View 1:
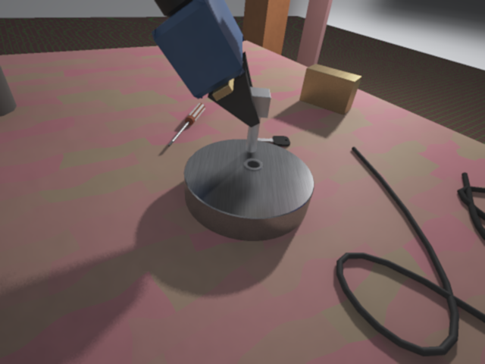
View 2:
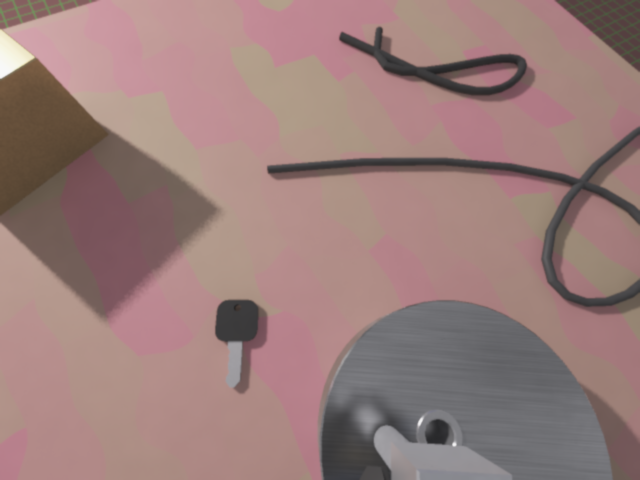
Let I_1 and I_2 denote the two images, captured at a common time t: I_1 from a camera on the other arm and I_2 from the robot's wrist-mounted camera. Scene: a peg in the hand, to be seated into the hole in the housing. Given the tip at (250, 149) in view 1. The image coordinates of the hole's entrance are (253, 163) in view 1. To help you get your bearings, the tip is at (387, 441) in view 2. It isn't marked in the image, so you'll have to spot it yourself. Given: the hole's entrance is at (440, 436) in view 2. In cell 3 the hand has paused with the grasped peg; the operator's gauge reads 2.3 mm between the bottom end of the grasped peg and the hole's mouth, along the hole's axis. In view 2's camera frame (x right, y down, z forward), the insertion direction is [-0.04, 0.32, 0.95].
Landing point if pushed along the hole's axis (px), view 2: (386, 439)
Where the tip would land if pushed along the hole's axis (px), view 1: (250, 151)
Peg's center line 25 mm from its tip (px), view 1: (253, 128)
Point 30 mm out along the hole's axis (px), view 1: (257, 138)
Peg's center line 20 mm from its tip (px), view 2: (402, 458)
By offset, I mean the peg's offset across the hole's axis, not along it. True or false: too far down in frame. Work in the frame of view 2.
True
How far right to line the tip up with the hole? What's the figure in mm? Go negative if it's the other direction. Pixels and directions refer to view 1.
4.8
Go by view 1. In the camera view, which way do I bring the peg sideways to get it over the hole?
To the right
